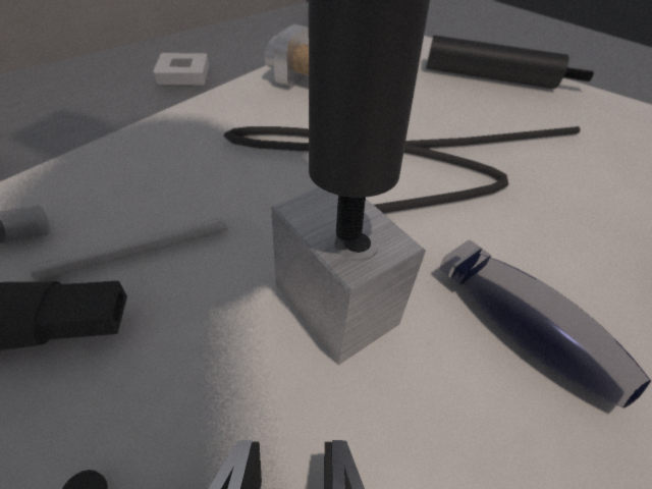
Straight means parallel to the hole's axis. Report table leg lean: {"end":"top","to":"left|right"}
{"end":"top","to":"left"}
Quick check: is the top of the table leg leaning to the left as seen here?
Yes.
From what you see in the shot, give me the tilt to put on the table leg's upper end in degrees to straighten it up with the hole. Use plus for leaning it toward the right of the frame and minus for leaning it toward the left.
2.4°
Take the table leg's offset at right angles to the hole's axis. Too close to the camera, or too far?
Too far.
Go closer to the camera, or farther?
Closer.
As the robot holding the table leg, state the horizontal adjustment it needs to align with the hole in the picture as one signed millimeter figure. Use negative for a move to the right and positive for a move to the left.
-2.8 mm
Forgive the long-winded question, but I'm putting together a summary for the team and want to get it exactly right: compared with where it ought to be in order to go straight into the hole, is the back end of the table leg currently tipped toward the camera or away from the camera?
Away
